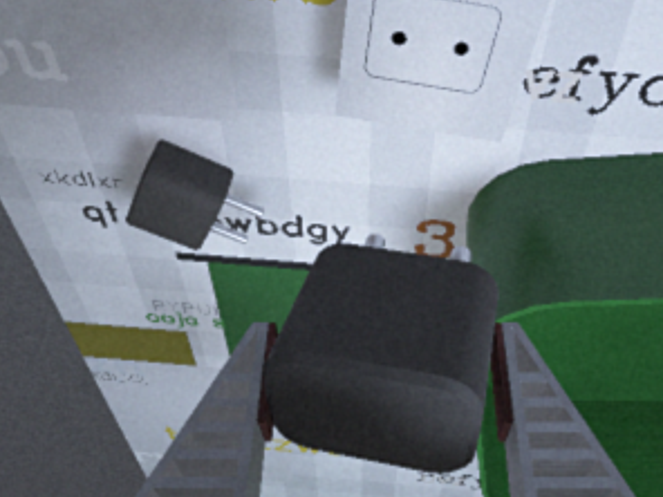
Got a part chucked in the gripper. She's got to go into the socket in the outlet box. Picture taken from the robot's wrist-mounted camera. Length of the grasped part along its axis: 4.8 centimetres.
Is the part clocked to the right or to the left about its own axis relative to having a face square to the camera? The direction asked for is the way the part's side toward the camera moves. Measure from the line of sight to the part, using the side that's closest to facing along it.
left

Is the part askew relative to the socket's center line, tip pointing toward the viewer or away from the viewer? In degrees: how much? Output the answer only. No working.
away, 9.7°

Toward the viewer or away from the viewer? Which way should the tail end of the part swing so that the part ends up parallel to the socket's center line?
away

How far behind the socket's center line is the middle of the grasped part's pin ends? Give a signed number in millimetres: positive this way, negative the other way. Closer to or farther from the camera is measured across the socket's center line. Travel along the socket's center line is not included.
0

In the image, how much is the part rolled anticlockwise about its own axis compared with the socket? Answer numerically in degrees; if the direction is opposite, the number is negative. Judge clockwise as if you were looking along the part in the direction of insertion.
8.0

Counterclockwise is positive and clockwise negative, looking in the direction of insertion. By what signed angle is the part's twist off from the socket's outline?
+8.0°

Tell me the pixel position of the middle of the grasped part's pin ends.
[418, 246]

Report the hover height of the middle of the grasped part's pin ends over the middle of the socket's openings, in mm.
83 mm

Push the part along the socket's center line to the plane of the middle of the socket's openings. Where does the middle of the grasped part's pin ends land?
[430, 43]
